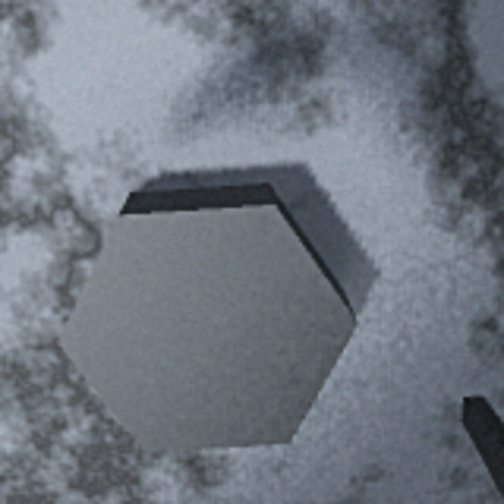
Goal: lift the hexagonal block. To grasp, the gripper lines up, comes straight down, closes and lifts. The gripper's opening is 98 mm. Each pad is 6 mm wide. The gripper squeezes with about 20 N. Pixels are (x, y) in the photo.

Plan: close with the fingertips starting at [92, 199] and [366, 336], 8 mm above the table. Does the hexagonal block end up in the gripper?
Yes
